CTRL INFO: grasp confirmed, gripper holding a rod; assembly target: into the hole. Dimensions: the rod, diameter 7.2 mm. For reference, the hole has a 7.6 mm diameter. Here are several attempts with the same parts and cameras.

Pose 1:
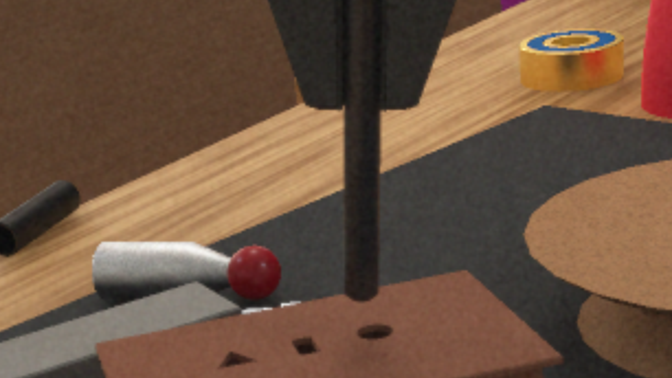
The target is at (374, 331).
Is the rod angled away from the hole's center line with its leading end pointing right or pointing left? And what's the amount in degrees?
5 degrees left
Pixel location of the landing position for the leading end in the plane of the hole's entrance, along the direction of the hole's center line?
(364, 333)

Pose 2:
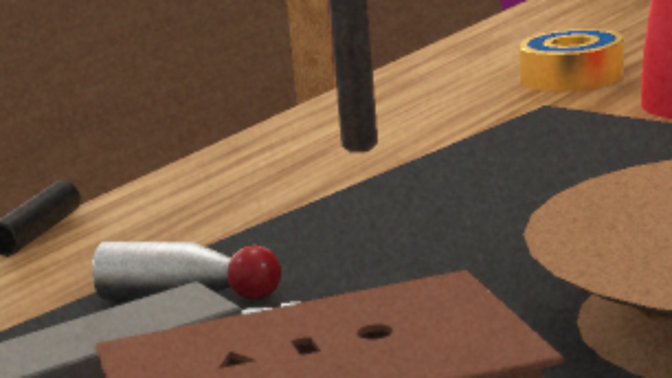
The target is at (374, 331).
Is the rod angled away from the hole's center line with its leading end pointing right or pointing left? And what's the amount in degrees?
0 degrees
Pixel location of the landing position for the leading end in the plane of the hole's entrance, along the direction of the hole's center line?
(374, 331)

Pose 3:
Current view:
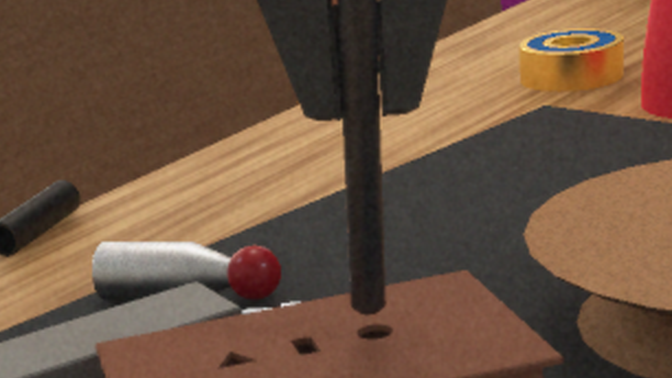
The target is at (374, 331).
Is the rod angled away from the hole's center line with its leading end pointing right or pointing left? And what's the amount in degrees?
2 degrees left
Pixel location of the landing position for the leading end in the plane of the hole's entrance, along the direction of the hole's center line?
(370, 336)

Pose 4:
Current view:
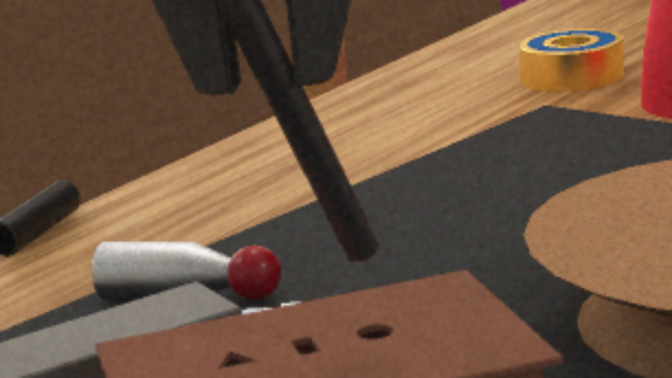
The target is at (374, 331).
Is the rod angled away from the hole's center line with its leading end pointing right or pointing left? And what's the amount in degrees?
19 degrees right
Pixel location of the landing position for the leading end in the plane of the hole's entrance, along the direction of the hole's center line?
(371, 334)

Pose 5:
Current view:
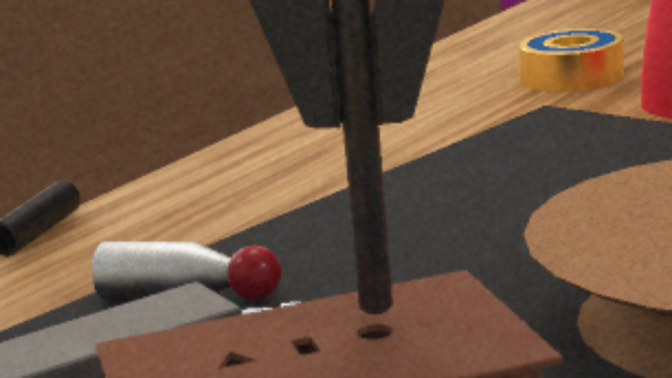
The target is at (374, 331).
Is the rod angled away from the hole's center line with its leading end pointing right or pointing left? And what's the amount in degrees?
0 degrees
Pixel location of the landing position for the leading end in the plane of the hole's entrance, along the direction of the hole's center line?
(377, 322)

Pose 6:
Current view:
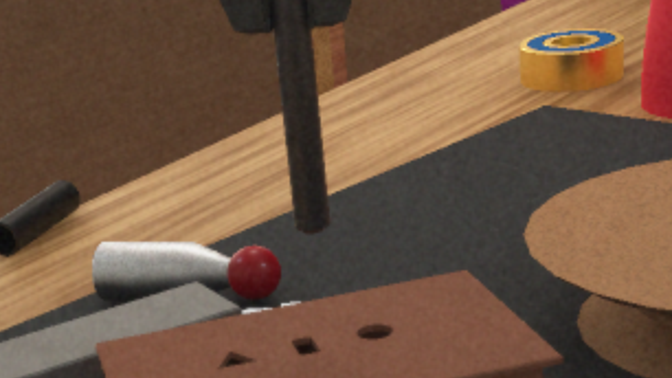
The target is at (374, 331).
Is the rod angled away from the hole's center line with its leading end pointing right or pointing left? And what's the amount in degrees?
0 degrees
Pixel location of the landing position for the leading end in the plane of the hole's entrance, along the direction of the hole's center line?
(323, 336)

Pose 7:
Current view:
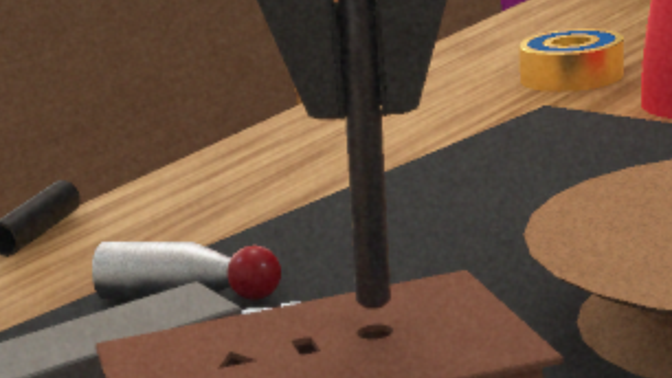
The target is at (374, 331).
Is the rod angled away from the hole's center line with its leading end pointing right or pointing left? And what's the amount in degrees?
1 degree left
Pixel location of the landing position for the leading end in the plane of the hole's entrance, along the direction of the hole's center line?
(375, 324)

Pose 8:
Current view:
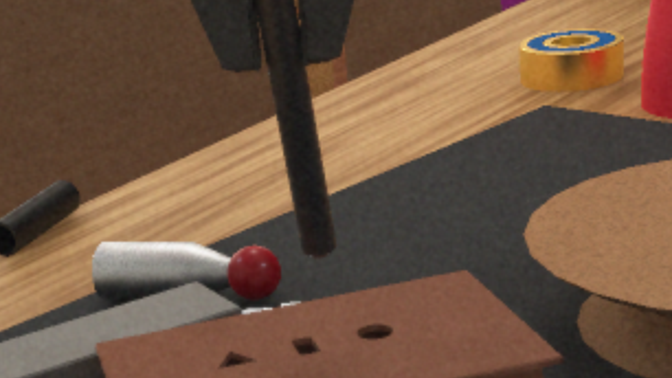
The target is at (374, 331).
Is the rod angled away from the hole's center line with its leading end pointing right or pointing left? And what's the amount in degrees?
4 degrees right
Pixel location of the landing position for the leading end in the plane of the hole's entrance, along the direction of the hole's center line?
(328, 335)
